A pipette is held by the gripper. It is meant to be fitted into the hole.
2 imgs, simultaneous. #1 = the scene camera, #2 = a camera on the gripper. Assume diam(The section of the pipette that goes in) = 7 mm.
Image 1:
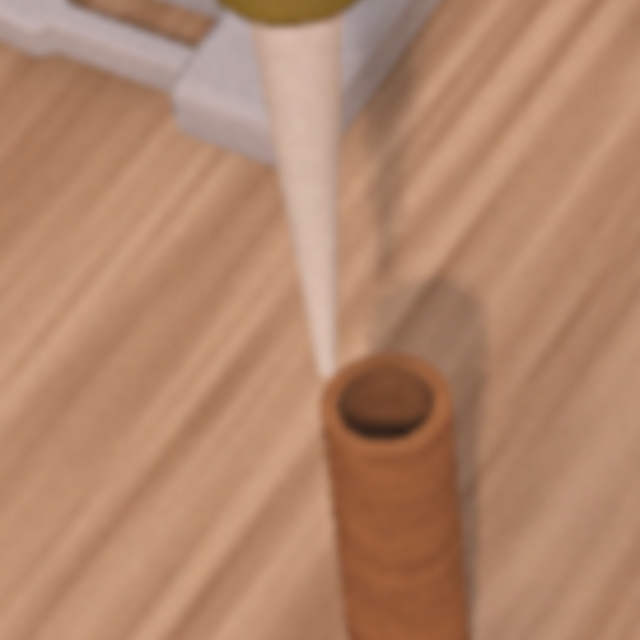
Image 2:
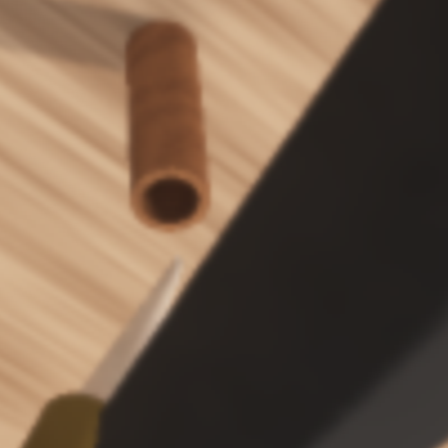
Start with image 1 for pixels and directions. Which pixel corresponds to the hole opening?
(385, 403)
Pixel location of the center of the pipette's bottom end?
(327, 371)
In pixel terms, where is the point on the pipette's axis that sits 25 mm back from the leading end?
(301, 85)
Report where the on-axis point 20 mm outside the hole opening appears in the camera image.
(369, 240)
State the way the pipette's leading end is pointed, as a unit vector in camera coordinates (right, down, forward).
[-0.01, 0.89, 0.45]
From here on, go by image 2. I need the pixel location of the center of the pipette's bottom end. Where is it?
(178, 260)
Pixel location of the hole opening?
(170, 201)
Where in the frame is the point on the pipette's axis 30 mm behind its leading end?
(98, 413)
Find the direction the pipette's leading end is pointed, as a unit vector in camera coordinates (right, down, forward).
[0.36, -0.71, 0.61]
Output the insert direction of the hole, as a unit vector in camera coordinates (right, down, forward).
[0.02, -0.79, 0.62]
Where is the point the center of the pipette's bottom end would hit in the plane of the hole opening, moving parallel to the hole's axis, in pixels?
(177, 227)
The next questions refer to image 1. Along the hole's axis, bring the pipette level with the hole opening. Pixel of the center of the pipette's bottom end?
(333, 424)
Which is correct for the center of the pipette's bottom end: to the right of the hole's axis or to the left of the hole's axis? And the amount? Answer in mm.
Left, 4.2 mm
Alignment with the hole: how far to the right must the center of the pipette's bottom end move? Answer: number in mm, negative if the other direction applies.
4.2
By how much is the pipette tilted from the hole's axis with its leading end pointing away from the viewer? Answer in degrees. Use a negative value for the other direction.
-19.7
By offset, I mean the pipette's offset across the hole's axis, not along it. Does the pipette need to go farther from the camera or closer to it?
Farther from the camera, by 1.4 mm.
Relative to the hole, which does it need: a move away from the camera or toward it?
away
